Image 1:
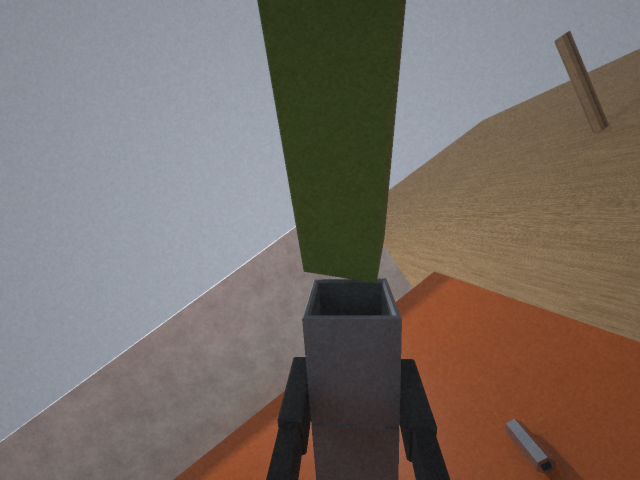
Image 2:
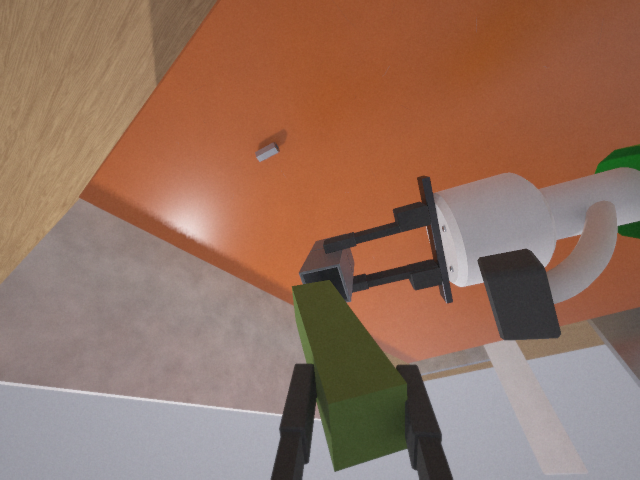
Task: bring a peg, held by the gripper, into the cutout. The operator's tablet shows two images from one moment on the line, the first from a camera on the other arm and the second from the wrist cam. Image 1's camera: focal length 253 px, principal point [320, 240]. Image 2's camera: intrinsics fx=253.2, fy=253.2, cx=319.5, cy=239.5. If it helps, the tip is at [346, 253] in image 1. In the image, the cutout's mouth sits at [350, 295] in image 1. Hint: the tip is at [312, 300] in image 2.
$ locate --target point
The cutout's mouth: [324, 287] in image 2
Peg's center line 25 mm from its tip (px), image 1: [345, 199]
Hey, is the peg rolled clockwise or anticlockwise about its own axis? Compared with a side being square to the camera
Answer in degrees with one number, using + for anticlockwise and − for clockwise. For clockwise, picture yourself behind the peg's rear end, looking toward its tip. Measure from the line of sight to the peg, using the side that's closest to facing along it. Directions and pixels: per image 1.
-13.1
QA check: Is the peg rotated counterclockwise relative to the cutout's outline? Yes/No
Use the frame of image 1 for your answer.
No
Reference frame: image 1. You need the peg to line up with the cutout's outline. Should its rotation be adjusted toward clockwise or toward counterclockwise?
It should be adjusted toward counterclockwise.
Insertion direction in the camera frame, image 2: [0.16, -0.32, 0.93]
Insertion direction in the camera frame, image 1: [0.06, 0.97, 0.25]
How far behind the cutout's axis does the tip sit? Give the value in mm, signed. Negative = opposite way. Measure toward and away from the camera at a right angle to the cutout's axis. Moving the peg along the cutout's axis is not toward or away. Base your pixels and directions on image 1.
+7.5
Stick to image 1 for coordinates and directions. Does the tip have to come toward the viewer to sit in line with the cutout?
Yes
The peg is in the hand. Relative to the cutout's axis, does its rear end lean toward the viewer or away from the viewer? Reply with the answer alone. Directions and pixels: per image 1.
Toward
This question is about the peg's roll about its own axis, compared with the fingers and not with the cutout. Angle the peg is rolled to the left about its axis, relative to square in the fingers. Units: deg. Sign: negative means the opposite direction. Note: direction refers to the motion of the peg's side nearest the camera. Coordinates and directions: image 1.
-0.8
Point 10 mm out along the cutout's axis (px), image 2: [322, 294]
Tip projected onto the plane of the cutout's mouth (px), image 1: [347, 287]
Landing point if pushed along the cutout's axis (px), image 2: [316, 290]
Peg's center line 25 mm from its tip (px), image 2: [320, 317]
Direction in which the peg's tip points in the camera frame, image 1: [0.08, 0.79, 0.61]
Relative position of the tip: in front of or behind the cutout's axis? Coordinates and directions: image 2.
Behind
